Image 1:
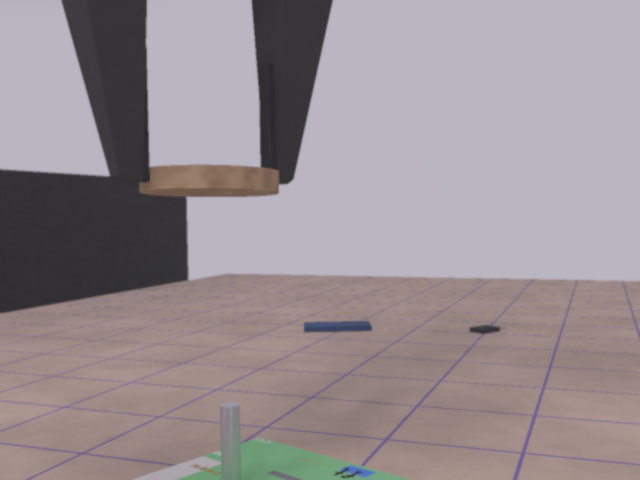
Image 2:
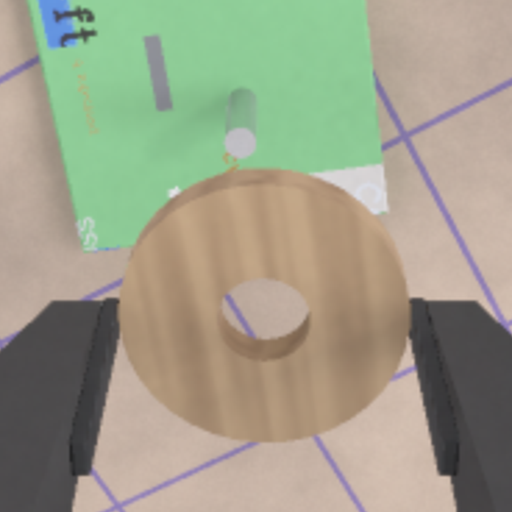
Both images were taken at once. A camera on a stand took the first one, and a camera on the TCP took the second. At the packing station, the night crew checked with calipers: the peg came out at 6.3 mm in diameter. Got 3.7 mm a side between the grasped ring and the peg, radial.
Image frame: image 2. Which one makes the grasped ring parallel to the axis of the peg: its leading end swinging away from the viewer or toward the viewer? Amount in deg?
away, 1°

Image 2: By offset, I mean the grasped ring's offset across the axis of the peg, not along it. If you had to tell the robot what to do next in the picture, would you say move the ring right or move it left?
I'd say move it left.

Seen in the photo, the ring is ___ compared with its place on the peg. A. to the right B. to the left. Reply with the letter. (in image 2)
A

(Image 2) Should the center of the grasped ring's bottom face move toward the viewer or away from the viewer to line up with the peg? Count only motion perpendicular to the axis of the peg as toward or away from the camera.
toward
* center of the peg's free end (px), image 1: [229, 404]
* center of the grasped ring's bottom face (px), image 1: [210, 193]
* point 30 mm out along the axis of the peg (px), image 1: [227, 311]
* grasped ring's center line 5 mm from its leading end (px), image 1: [210, 177]
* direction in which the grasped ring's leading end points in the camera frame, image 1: [0.00, 1.00, 0.00]
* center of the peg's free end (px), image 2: [240, 142]
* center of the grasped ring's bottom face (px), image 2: [265, 299]
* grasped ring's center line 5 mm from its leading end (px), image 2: [264, 314]
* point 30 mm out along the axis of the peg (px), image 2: [237, 199]
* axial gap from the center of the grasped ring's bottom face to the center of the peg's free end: 67.3 mm
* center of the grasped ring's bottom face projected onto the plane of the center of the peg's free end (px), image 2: [265, 148]
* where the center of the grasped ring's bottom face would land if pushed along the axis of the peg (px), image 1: [214, 406]

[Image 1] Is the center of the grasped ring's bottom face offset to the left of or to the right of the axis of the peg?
left
